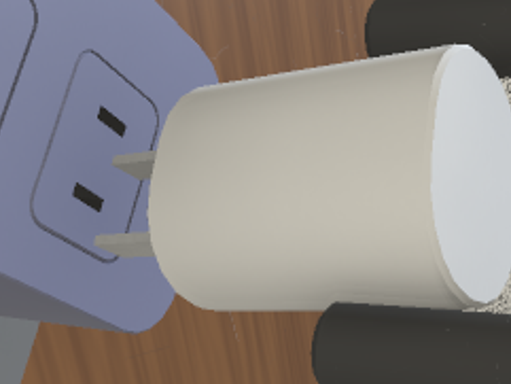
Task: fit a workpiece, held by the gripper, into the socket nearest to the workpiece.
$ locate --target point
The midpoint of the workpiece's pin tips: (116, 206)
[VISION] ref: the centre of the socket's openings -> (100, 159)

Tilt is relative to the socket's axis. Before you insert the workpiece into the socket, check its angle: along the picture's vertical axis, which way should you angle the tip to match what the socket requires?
Up

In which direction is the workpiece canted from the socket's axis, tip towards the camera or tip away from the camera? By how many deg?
Away, 7°

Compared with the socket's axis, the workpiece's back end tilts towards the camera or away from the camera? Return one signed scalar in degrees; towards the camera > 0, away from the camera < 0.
7

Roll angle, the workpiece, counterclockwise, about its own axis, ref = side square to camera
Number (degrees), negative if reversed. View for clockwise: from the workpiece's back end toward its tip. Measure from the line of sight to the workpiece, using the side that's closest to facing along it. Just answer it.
-24
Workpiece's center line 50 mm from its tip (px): (411, 180)
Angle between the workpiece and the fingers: 9°
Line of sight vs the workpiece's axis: 46°
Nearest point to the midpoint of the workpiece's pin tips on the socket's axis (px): (115, 159)
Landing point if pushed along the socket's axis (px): (101, 205)
